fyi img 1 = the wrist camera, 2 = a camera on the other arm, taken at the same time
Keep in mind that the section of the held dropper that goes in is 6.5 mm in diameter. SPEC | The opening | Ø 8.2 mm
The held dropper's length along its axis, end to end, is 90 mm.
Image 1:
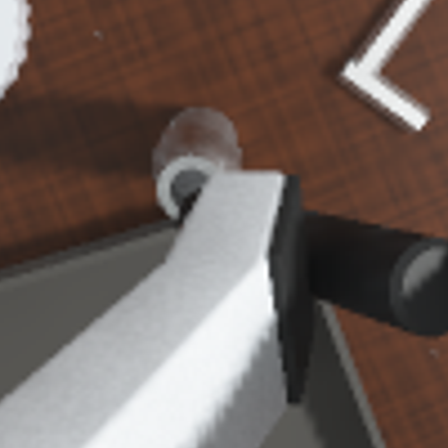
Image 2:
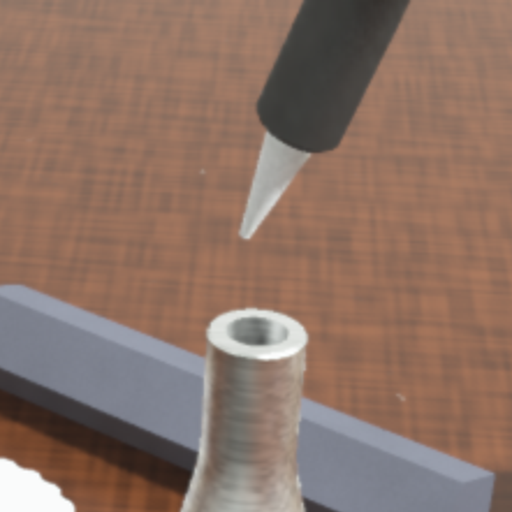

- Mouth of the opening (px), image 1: (191, 190)
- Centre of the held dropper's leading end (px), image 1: (178, 211)
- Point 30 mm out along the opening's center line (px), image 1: (186, 215)
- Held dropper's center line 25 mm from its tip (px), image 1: (227, 227)
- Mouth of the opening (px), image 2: (257, 331)
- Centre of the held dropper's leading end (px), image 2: (244, 235)
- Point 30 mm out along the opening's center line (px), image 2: (273, 105)
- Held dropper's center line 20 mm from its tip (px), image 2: (310, 96)
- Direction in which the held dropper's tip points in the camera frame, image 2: [-0.38, 0.67, 0.64]
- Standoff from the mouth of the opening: 13.6 mm
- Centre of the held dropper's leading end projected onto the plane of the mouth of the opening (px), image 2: (237, 333)
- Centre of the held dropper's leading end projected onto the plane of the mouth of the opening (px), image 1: (181, 200)

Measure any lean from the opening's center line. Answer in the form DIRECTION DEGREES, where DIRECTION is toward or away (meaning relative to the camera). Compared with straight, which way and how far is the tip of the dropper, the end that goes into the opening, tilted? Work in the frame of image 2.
away 5.1

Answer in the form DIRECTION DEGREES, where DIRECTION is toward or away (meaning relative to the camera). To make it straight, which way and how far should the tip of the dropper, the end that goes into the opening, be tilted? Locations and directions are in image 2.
toward 5.1

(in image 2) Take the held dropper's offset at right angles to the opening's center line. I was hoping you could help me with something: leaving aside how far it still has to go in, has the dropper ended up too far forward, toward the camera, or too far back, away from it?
forward

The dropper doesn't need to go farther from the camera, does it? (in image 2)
Yes, it does.

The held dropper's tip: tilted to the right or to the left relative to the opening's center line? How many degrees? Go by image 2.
Left, 19.5°

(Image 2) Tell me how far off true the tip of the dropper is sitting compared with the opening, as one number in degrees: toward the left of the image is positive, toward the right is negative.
19.5°

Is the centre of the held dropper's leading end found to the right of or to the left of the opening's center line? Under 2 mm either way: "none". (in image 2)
Left

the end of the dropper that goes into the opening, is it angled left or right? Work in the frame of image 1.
left

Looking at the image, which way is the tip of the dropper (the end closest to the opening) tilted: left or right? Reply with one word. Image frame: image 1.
left
